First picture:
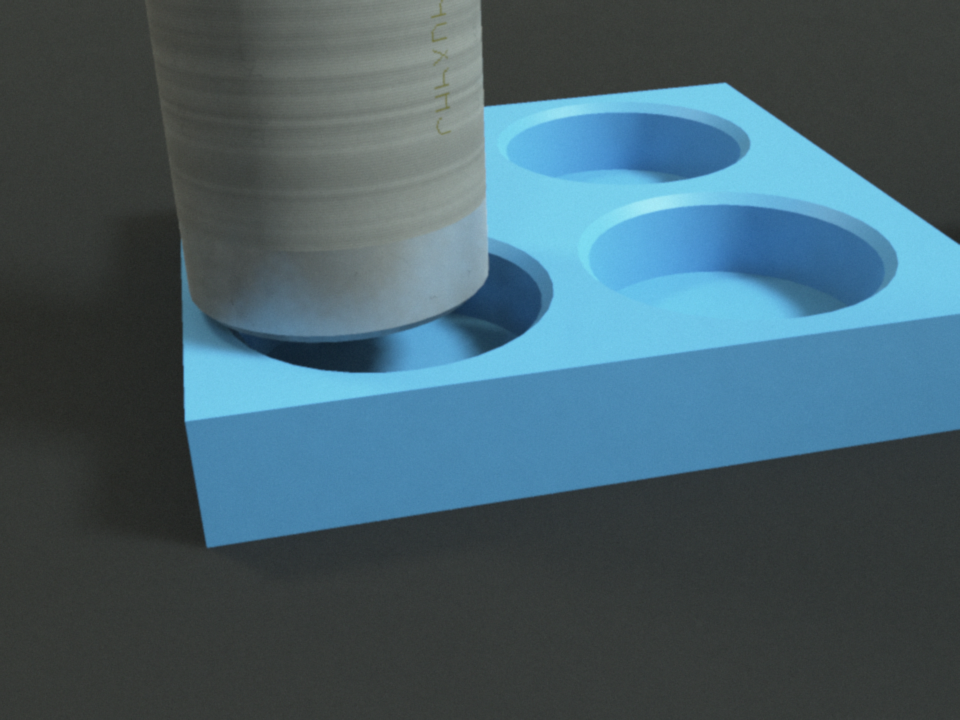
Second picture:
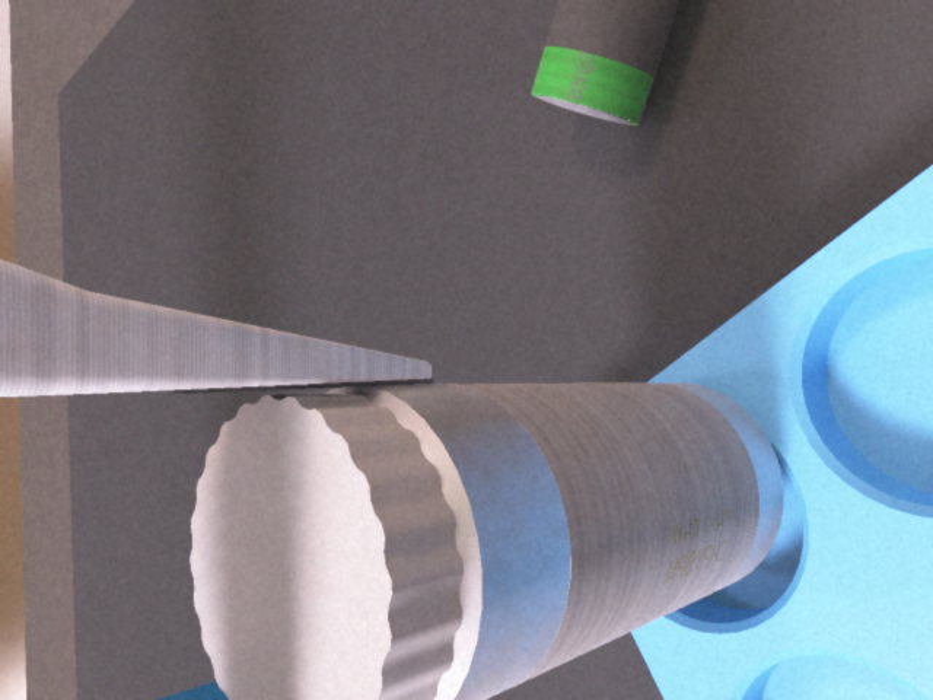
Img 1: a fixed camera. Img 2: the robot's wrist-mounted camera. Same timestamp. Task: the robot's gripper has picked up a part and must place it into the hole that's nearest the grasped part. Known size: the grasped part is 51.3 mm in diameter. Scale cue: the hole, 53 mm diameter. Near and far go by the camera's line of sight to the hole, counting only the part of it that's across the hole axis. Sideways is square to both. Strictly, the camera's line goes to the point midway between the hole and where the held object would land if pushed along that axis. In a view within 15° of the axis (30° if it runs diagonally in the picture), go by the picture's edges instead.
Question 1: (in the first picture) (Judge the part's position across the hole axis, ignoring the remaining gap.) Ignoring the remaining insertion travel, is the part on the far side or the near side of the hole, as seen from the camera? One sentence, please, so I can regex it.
It is on the far side.
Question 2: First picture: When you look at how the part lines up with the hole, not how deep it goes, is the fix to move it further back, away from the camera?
No
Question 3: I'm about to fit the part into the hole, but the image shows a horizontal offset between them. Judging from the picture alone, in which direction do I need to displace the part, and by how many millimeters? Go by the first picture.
Right, 8 mm.
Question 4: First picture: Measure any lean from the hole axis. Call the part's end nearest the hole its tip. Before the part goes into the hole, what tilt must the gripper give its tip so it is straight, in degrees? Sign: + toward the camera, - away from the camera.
-3°
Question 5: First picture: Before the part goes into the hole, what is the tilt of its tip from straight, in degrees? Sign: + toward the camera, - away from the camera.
+3°
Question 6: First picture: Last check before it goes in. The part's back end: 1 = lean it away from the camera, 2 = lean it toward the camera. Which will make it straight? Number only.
2
